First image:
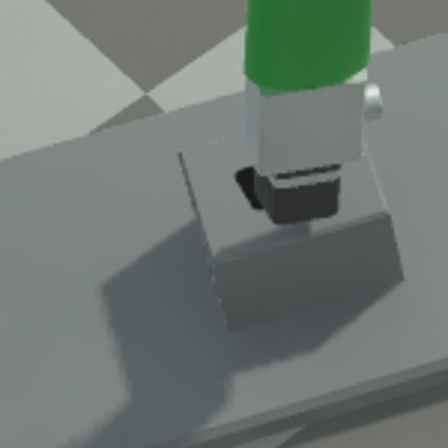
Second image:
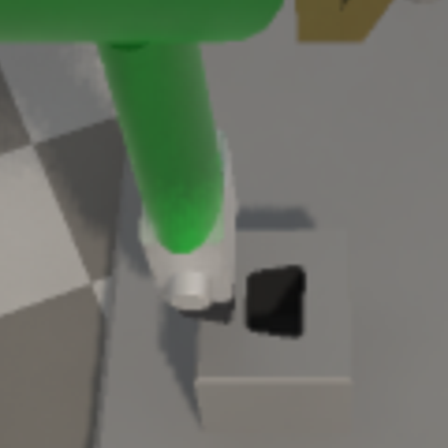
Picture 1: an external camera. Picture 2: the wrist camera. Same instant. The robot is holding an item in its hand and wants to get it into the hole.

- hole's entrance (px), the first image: (282, 180)
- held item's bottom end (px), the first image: (299, 202)
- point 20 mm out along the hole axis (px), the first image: (252, 56)
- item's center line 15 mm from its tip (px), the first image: (305, 102)
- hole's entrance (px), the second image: (275, 301)
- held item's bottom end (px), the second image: (207, 285)
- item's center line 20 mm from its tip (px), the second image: (184, 189)
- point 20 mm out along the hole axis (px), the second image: (266, 175)
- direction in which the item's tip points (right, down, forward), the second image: [0.02, 0.32, 0.95]
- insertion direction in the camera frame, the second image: [0.02, 0.49, 0.87]
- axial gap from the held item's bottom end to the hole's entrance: 4.0 mm
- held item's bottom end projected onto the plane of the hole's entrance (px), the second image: (210, 308)
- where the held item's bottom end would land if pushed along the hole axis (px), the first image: (305, 226)
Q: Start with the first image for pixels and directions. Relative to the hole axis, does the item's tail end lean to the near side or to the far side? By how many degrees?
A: 1 degree to the far side
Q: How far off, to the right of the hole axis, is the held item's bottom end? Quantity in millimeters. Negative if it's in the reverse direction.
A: 1.2
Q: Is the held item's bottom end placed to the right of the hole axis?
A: yes
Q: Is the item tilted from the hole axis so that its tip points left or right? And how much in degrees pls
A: 11 degrees left
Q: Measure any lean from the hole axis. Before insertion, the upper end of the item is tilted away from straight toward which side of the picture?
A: Right
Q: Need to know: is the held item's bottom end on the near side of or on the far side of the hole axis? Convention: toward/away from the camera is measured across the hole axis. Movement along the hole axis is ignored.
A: near side
